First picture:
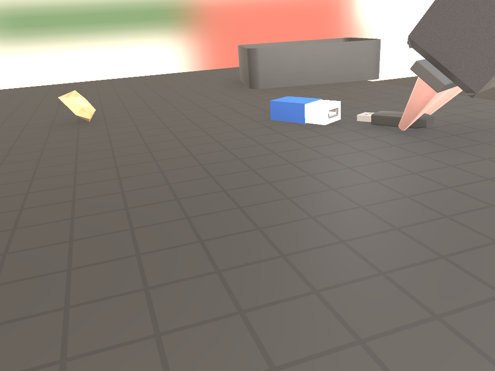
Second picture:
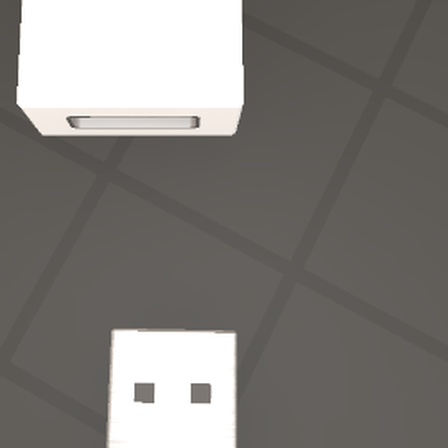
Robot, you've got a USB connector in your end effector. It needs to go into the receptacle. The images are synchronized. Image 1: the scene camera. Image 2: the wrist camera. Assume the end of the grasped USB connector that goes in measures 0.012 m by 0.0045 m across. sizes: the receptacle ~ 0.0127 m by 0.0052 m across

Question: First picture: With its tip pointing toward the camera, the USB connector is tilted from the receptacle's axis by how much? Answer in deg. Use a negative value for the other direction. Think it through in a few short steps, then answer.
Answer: Tip at [361, 116]
30 mm back along its center line: [400, 119]
If it were straight, that would be at [401, 120]
The difference has a component of 0.5 px toward the camera
At about 0.6 px/mm, that's 0.5 / 0.6 = 0.8 mm
Its rear end leans asin(0.8 / 30) = 2° that way, so its tip points away from the camera
Answer: -2

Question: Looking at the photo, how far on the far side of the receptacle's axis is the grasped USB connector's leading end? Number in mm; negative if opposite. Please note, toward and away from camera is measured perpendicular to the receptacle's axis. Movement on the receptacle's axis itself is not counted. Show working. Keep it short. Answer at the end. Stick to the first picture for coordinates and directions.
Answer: The first picture: tip at [361, 116], receptacle at [333, 113]
The second picture: tip at [174, 329], receptacle at [134, 122]
Let g be the gap along the axis, d the offset away from the first picture's camera, and s the offset downward in the first picture
s ≈ 0.5 mm
In the first picture it looks 19.7 mm out along the axis: 0.86 g + 0.51 d = 19.7
In the second picture it looks 4.2 mm across the axis (right is positive): 0.98 d - 0.17 s = 4.2
Solving: g = 20.3 mm, d = 4.4 mm
Answer: +4.4

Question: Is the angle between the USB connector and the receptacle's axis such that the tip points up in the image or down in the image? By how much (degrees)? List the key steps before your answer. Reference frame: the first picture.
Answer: Tip at [361, 116]
30 mm back along its center line: [400, 119]
If it were straight, that would be at [401, 120]
The difference has a component of 1.0 px up in the image
At about 1.51 px/mm, that's 1.0 / 1.51 = 0.7 mm
Its rear end leans asin(0.7 / 30) = 1° that way, so its tip points down in the image
Answer: Down, 1°

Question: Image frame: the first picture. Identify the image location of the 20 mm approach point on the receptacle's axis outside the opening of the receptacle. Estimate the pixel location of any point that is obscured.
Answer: [357, 115]

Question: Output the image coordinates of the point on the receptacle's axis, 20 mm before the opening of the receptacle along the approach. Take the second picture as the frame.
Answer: [131, 325]

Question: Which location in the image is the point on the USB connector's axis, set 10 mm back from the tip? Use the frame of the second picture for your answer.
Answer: [171, 440]

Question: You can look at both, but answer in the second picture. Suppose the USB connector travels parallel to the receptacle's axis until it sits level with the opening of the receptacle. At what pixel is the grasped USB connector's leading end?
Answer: [174, 125]

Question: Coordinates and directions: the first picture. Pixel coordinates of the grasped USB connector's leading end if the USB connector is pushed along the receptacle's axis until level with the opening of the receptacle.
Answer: [336, 114]

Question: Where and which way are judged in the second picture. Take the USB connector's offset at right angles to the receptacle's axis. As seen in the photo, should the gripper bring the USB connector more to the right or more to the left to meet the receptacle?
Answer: It should bring it more to the left.

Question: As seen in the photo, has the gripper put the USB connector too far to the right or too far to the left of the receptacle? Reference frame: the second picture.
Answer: It has put it too far to the right.
